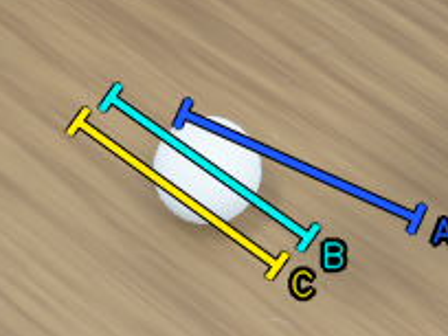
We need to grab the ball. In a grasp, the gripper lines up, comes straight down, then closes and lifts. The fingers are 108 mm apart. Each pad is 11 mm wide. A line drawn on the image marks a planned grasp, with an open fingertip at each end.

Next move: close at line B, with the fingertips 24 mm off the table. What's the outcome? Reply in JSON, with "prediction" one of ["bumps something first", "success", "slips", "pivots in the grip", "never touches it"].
{"prediction": "success"}
